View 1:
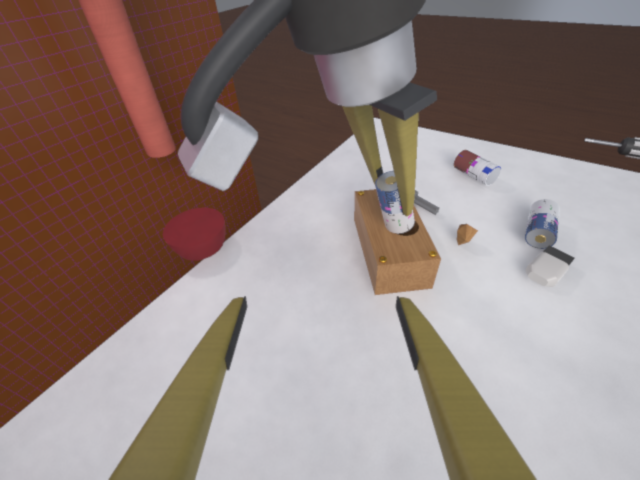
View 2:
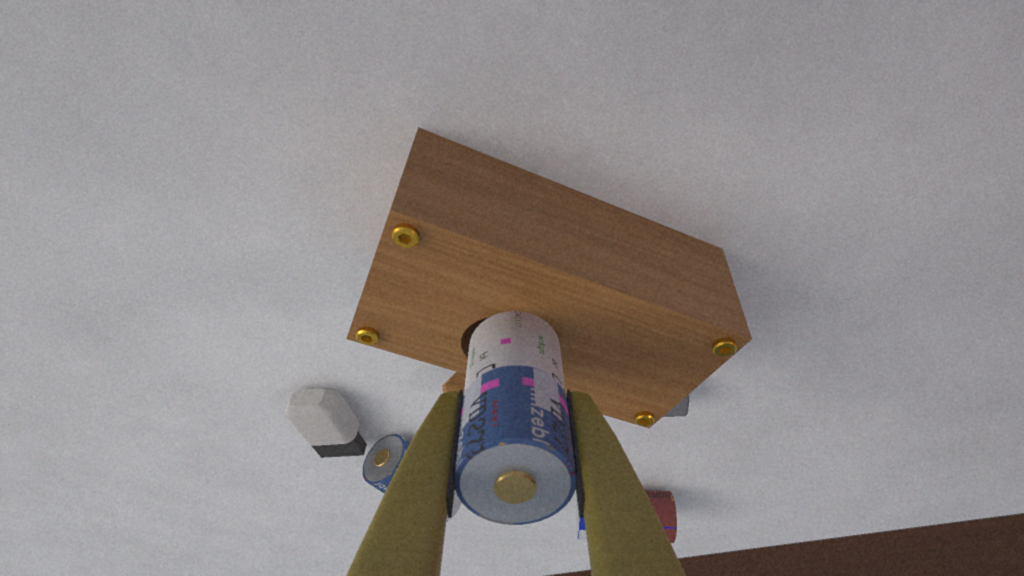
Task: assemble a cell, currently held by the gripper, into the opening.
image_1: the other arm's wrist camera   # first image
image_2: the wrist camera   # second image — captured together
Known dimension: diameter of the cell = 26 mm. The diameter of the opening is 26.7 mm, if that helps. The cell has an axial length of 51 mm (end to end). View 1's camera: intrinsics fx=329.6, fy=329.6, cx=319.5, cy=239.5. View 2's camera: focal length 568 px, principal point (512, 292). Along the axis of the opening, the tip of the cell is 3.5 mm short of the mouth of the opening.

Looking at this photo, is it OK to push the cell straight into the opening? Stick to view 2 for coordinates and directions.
Not yet. Swing the cell's rear end 2 degrees to the left and 16 degrees further from the camera, pivoting on its leading end. Shift the cell 2.6 mm to the left and 3.2 mm further from the camera. Then slide it straight in.
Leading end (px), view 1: (399, 222)
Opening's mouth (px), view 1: (403, 225)
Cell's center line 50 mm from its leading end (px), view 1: (391, 181)
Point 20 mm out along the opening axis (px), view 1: (406, 208)
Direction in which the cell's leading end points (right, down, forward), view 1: [0.31, 0.63, 0.72]
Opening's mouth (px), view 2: (505, 346)
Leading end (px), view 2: (514, 349)
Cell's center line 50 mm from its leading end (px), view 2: (515, 485)
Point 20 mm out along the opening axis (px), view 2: (501, 403)
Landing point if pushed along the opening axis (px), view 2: (515, 339)
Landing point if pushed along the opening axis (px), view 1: (399, 225)
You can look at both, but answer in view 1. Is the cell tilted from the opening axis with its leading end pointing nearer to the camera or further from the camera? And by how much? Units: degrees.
Further, 9 degrees
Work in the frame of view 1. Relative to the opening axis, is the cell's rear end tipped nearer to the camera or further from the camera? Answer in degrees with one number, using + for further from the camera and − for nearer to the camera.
-9
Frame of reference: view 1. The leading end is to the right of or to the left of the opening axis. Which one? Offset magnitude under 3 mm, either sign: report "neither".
Left
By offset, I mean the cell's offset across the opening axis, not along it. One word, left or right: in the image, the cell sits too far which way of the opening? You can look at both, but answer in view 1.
left
